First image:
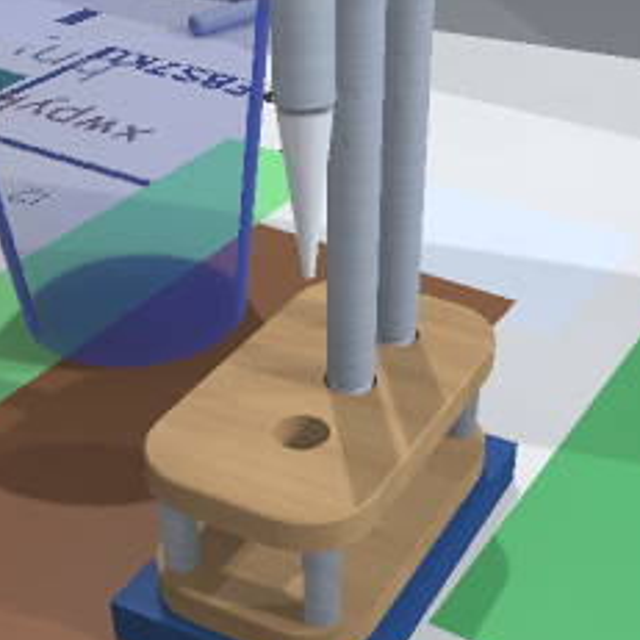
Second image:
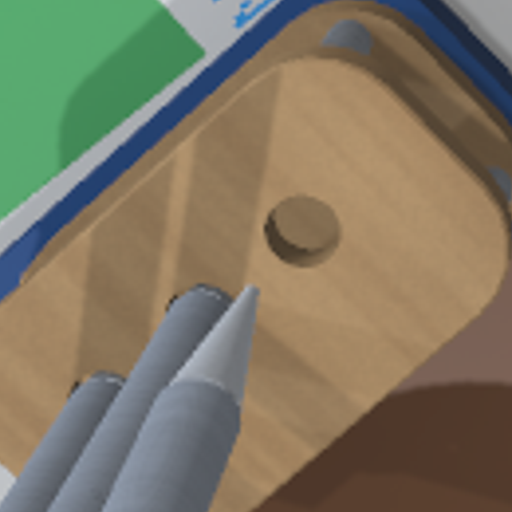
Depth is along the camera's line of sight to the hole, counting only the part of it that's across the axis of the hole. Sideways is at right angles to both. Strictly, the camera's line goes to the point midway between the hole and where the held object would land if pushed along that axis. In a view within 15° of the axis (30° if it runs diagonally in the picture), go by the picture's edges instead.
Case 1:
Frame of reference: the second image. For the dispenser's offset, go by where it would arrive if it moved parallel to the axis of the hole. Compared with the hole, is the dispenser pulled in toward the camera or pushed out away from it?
Pulled in
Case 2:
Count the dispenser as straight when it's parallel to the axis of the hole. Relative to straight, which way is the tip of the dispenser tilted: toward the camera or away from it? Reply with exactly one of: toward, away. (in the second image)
toward
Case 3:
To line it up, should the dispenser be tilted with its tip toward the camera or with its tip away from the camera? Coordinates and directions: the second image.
Tilt it 5.7° with its tip away from the camera.
